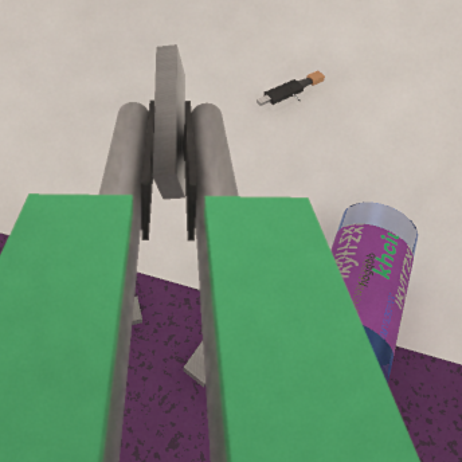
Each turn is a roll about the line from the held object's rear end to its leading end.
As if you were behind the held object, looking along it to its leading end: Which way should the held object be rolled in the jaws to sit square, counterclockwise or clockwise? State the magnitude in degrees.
Clockwise, 11°
